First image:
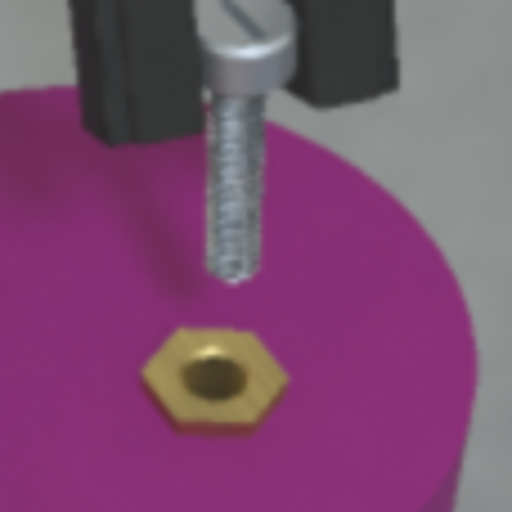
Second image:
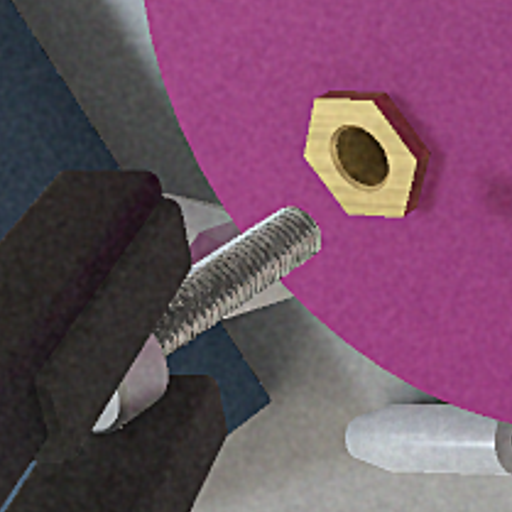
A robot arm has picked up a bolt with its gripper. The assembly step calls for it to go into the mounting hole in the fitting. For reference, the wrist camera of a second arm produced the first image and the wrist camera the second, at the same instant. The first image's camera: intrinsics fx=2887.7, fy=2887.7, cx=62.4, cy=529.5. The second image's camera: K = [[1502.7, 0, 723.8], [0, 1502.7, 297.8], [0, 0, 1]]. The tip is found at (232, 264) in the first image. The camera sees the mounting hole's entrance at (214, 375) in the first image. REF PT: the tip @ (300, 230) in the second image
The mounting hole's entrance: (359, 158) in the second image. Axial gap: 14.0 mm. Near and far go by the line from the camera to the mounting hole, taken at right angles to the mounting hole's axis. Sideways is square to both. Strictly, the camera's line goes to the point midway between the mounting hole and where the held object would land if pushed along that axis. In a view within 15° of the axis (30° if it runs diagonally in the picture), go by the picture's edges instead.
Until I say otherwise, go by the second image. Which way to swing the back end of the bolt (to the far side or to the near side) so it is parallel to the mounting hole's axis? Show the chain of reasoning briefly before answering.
If it were straight, the bolt would be seen about 50° from end-on
It's seen about 47° from end-on
Its back end leans 50 - 47 = 3° to the near side, so its tip points to the far side
So: far side

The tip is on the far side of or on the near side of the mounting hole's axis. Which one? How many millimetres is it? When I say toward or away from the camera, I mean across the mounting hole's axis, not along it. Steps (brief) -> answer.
The second image: tip at (300, 230), mounting hole at (359, 158)
The first image: tip at (232, 264), mounting hole at (214, 375)
Let g be the gap along the axis, d the offset away from the second image's camera, and s the offset downward in the second image
s ≈ 3.1 mm
In the second image it looks 9.4 mm out along the axis: 0.72 g + 0.69 d - 0.01 s = 9.4
In the first image it looks 12.1 mm out along the axis: 0.71 g - 0.36 d + 0.61 s = 12.1
Solving: g = 13.9 mm, d = -0.9 mm
So: near side, 0.9 mm
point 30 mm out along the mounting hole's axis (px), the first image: (233, 171)
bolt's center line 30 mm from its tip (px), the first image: (240, 40)
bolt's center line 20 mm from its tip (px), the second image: (171, 316)
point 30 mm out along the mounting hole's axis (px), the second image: (170, 277)
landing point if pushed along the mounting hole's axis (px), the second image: (379, 178)
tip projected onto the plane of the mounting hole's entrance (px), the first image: (223, 355)
